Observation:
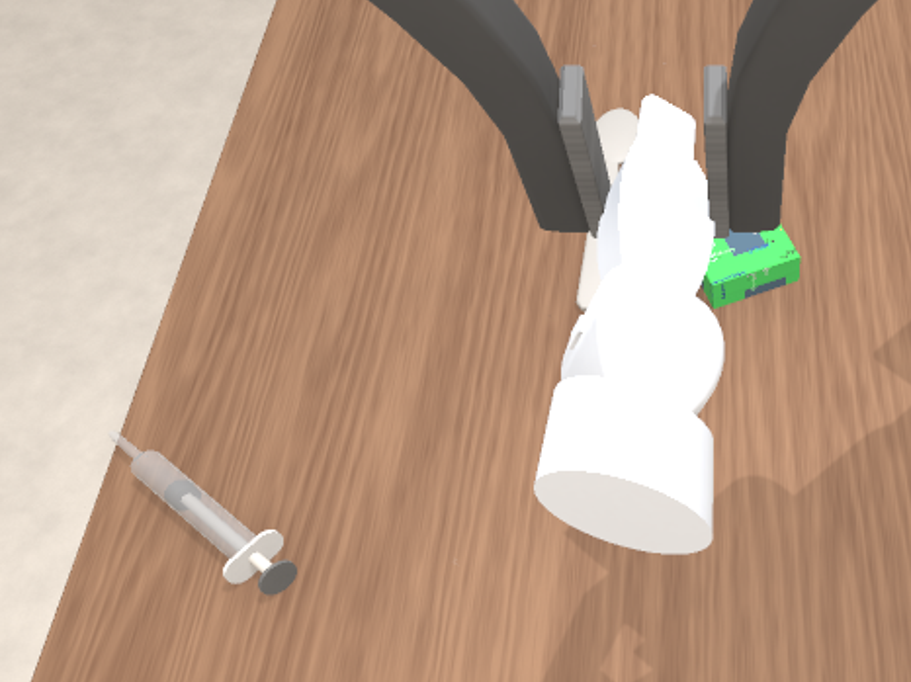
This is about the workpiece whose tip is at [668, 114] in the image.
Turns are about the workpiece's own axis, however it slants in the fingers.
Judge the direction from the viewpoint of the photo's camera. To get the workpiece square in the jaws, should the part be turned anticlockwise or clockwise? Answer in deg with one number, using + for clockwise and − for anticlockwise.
-30
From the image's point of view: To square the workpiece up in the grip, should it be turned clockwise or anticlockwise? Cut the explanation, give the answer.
Anticlockwise
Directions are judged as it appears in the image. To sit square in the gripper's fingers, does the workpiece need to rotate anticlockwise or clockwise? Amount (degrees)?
30° anticlockwise
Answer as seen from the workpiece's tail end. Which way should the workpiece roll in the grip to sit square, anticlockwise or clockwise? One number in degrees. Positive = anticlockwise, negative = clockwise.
+30
